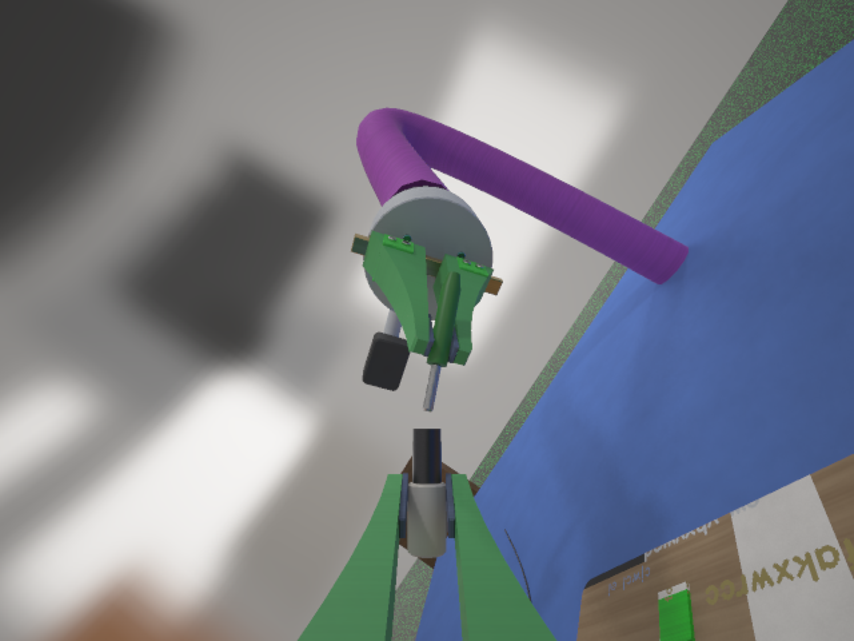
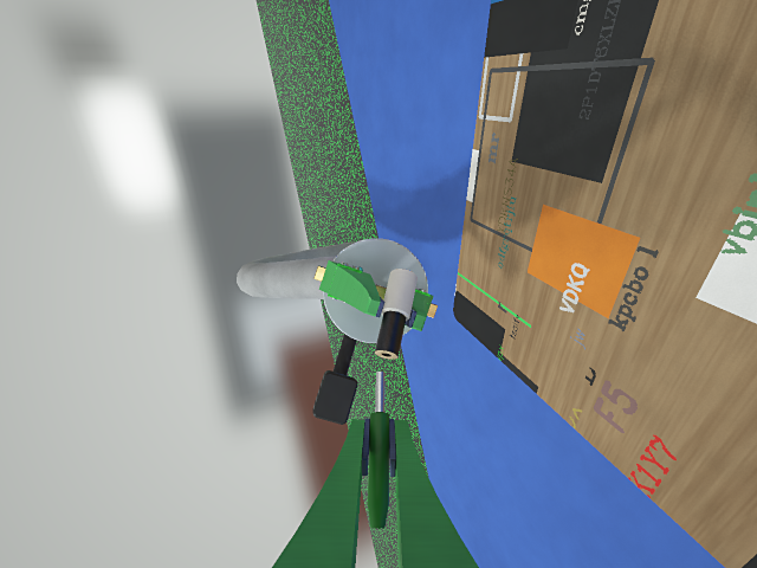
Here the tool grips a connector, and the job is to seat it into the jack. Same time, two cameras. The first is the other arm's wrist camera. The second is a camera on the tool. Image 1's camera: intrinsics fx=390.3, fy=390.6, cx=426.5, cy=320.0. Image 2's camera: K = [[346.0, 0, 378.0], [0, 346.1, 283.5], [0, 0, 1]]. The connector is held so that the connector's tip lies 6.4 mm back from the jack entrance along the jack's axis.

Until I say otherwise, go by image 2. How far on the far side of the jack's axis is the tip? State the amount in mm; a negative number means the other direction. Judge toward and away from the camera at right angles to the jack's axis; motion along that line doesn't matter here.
5
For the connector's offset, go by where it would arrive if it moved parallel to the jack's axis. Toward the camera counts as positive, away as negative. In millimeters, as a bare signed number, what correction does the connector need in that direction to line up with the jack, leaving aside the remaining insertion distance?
5
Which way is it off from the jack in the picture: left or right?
Left
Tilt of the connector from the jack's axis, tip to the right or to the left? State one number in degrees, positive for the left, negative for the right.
12
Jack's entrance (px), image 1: x=426, y=428
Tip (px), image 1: x=427, y=411
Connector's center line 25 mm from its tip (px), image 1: x=439, y=347
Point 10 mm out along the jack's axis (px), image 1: x=426, y=402
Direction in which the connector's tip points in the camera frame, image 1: [-0.20, 0.93, -0.32]
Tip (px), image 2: x=380, y=371
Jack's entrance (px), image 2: x=386, y=354
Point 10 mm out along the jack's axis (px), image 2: x=381, y=376
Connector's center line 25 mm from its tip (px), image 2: x=379, y=432
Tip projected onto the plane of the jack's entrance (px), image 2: x=383, y=357
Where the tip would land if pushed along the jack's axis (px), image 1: x=427, y=428
